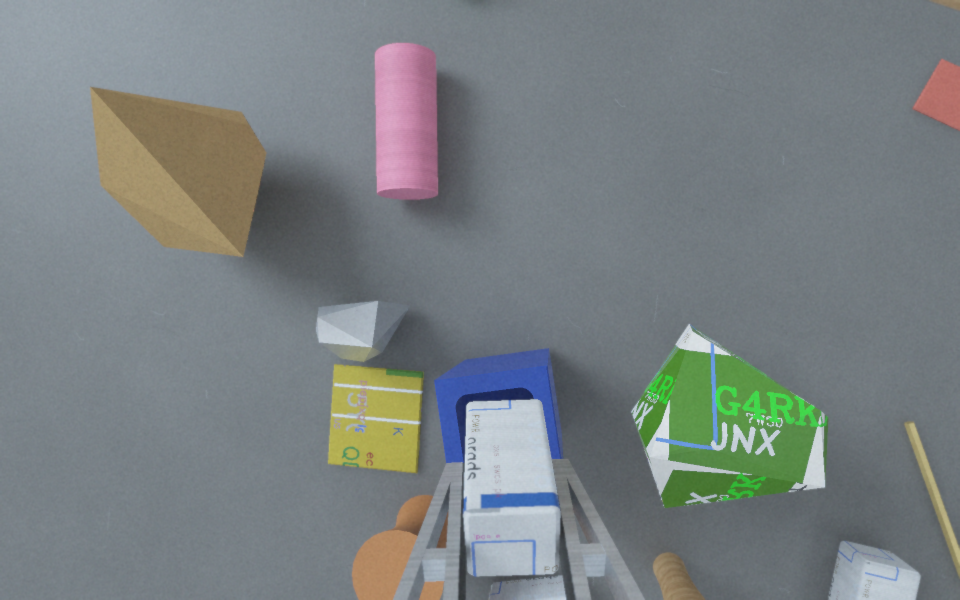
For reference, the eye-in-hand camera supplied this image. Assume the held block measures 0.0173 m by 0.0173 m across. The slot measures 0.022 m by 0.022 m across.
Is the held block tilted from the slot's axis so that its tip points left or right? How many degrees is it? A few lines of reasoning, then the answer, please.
Tip at (504, 428)
30 mm back along its center line: (511, 530)
If it were straight, that would be at (491, 464)
The difference has a component of 19.0 px right
At about 5.36 px/mm, that's 19.0 / 5.36 = 3.5 mm
Its back end leans asin(3.5 / 30) = 7° that way, so its tip points left
Answer: 7° left
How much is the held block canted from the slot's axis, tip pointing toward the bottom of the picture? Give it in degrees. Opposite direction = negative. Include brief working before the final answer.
Tip at (504, 428)
30 mm back along its center line: (511, 530)
If it were straight, that would be at (491, 464)
The difference has a component of 70.7 px toward the bottom of the picture
At about 5.36 px/mm, that's 70.7 / 5.36 = 13.2 mm
Its back end leans asin(13.2 / 30) = 26° that way, so its tip points toward the top of the picture
Answer: -26
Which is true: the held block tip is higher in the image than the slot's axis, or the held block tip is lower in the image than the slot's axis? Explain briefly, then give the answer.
Tip at (504, 428), slot at (498, 430)
Gap along the axis ≈ 22.9 mm
Pushed straight in, it lands at (511, 410)
Its miss has a component of 20.6 px toward the top of the picture
Scale that way ≈ 3.62 px/mm
Offset = 20.6 / 3.62 = 5.7 mm
Answer: Higher
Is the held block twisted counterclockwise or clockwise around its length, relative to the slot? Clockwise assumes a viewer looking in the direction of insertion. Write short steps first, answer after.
Across its tip, its midline runs from (471, 429) to (537, 427)
Matched to the slot, that would run from (472, 433) to (537, 423)
So it's rolled about 8° clockwise
Answer: Clockwise
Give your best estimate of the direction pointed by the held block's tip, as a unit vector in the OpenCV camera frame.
[0.00, -0.44, 0.90]
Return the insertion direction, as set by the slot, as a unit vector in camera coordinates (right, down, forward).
[0.13, 0.00, 0.99]
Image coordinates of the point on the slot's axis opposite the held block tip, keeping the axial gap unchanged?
(489, 452)
